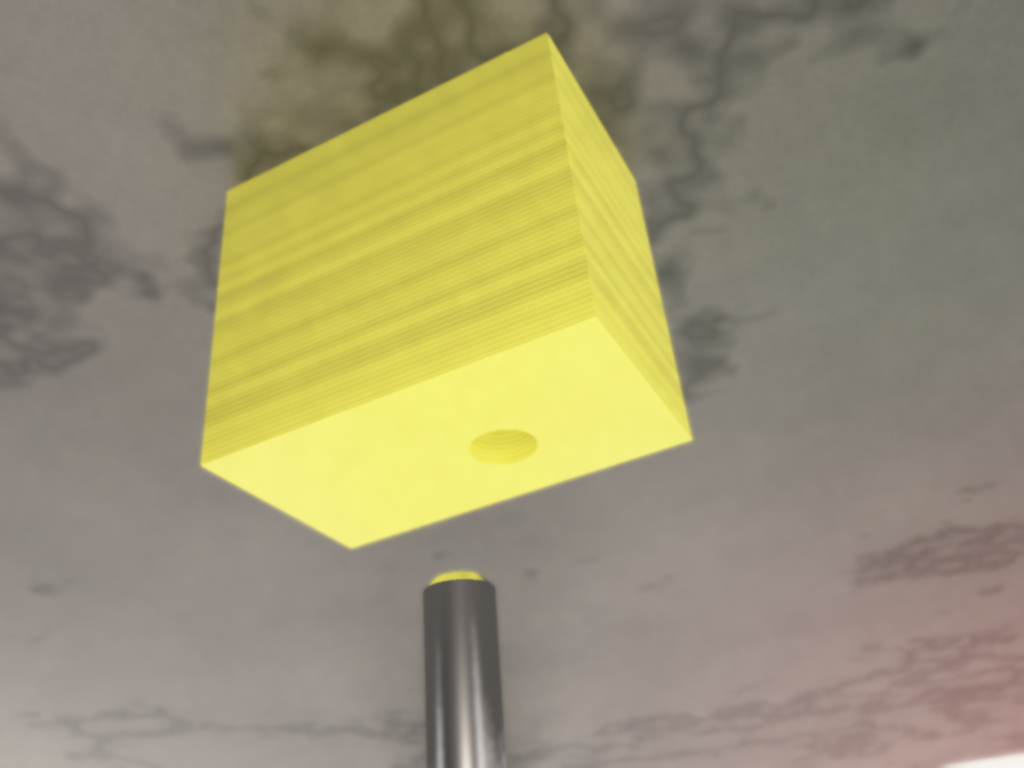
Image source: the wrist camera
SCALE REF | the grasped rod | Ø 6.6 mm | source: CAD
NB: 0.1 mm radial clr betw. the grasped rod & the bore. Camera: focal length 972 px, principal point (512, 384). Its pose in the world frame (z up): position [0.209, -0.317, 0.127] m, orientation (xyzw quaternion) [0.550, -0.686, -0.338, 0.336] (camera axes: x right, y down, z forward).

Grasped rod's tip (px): (458, 580)
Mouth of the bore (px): (503, 447)
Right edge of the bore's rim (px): (538, 444)
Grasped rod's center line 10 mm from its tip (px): (463, 692)
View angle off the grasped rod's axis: 71 deg
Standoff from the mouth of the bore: 13.1 mm
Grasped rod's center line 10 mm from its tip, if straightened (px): (465, 691)
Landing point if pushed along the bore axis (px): (450, 454)
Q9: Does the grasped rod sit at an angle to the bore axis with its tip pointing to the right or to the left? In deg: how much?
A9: Right, 1 deg
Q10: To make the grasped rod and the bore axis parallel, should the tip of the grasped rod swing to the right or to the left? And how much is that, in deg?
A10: Left, 1 deg
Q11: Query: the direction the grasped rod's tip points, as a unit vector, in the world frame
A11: [0.05, -0.03, -1.00]
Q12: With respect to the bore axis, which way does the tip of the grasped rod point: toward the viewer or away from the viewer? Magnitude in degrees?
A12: Toward, 3 deg
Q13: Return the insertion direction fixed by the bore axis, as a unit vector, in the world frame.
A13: [0.00, 0.00, -1.00]
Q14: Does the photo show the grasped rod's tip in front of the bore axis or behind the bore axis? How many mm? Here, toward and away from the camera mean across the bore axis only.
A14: Behind, 0.5 mm
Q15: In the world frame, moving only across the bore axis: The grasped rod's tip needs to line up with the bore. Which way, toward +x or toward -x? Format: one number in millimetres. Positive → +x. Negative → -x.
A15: -0.3
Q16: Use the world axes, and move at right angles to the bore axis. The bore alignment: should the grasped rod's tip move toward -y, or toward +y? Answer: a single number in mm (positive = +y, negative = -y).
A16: -5.2
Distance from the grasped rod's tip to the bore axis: 5.2 mm
